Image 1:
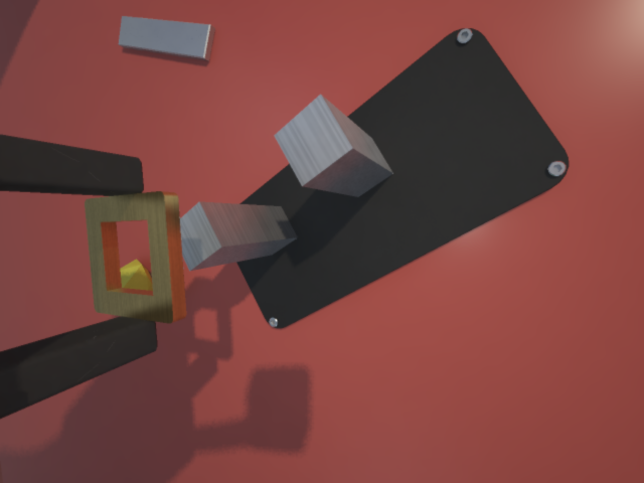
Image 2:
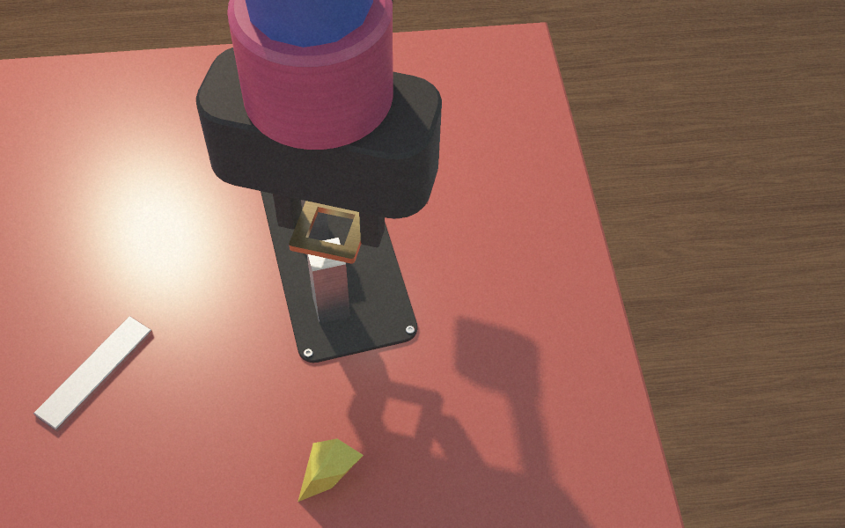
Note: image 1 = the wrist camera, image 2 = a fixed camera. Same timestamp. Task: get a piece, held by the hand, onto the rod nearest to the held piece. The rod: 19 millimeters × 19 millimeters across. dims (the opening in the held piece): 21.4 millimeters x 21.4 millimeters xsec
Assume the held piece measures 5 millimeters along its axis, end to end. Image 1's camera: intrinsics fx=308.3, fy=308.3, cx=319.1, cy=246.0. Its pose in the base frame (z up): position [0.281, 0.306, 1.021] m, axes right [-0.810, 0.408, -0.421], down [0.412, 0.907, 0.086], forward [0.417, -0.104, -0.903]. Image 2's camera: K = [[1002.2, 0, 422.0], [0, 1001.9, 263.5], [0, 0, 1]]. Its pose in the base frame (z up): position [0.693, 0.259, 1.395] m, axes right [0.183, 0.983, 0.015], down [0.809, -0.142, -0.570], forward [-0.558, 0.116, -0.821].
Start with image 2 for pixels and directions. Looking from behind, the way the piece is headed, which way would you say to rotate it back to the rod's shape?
Counterclockwise.
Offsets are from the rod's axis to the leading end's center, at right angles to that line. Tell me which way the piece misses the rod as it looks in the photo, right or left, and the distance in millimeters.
Right, 4.4 millimeters
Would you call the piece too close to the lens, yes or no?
Yes
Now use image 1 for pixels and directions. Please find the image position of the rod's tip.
(194, 237)
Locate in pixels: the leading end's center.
(141, 255)
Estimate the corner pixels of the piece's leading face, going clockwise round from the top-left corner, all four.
(100, 199), (178, 191), (187, 319), (109, 308)
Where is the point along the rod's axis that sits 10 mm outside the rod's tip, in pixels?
(171, 238)
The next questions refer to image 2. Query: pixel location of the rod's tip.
(325, 254)
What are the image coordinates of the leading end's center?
(331, 231)
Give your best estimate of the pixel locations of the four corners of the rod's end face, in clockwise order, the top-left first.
(305, 244), (338, 237), (345, 264), (312, 271)
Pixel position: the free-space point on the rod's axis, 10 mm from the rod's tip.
(324, 243)
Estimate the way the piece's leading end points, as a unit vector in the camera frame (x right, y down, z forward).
[-0.01, 0.57, 0.82]
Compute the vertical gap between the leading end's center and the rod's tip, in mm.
22.1 mm
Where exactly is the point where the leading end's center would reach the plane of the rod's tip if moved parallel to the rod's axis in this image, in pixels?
(333, 254)
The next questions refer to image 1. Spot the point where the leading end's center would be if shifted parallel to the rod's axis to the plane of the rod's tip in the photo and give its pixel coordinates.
(196, 248)
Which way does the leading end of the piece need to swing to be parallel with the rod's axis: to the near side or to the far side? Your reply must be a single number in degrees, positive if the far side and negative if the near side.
0
